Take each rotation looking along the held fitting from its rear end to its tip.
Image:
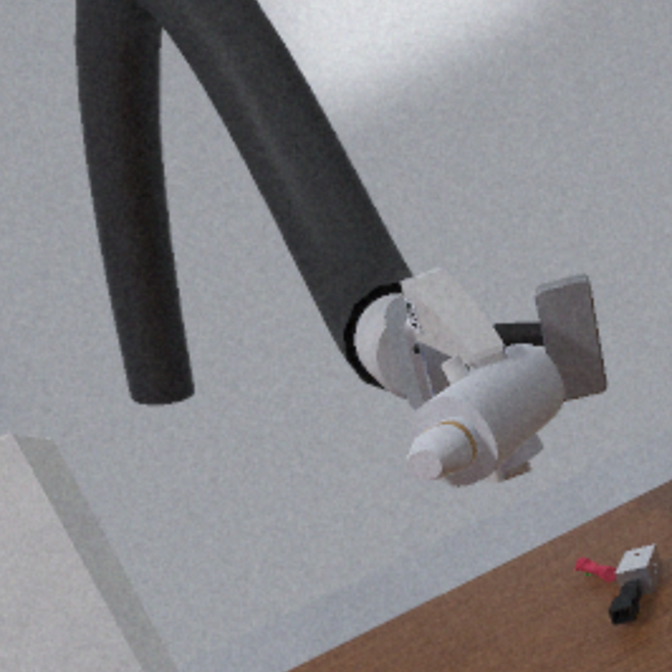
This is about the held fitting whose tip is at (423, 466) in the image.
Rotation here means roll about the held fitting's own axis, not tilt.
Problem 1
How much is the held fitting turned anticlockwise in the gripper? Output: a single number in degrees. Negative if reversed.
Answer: -19
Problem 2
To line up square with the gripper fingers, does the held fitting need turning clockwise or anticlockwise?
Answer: Anticlockwise
